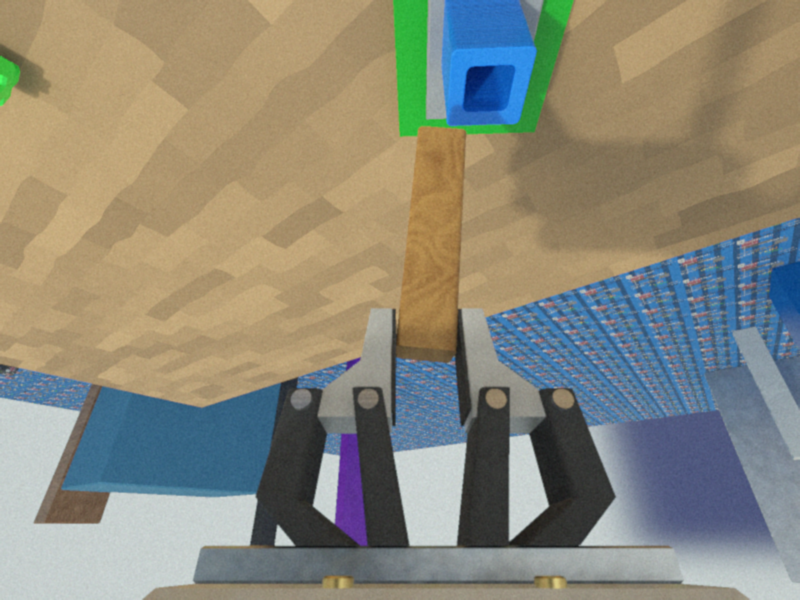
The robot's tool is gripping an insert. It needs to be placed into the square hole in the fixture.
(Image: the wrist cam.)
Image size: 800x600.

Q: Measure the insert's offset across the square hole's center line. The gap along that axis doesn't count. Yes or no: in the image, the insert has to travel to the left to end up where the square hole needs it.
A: No
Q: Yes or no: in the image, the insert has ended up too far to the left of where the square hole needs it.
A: Yes
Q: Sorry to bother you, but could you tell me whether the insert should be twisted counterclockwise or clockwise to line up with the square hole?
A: Counterclockwise
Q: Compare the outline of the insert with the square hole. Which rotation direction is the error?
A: Clockwise
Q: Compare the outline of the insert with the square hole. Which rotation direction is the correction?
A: Counterclockwise
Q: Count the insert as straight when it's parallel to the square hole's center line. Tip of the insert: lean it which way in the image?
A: Left
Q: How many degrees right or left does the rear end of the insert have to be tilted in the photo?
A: 8° right.
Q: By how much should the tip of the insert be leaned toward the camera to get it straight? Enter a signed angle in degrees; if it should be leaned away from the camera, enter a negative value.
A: -8°
